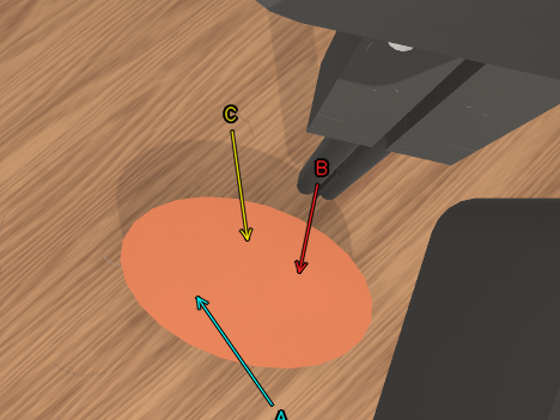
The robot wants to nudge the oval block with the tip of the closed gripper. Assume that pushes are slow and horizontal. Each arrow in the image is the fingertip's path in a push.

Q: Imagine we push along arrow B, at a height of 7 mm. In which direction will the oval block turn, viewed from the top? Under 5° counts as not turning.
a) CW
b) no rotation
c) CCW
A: a
